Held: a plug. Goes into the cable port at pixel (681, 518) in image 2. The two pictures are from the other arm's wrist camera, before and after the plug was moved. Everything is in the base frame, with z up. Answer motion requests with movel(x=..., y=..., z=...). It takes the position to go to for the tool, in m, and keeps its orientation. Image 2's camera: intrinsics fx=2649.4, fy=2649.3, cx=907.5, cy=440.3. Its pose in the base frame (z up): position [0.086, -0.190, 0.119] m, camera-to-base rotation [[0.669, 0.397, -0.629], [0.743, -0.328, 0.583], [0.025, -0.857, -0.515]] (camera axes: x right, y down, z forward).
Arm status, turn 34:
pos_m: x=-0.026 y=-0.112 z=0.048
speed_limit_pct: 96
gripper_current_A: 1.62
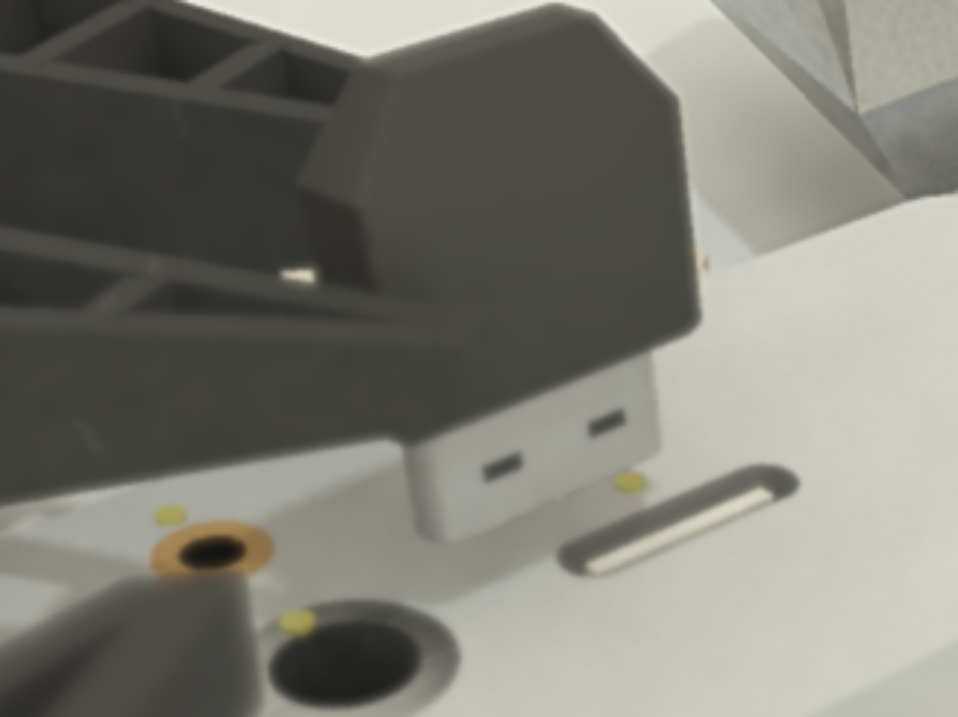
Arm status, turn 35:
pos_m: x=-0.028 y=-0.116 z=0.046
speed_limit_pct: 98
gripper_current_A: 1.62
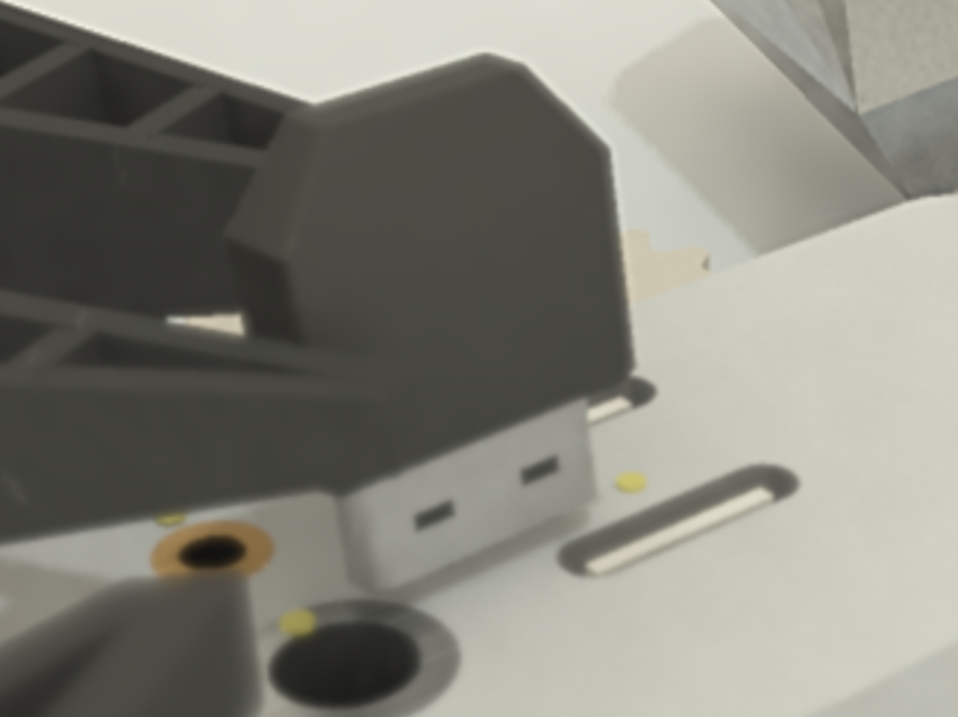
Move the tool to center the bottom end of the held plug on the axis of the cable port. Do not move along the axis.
movel(x=-0.024, y=-0.104, z=0.046)
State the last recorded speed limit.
98%
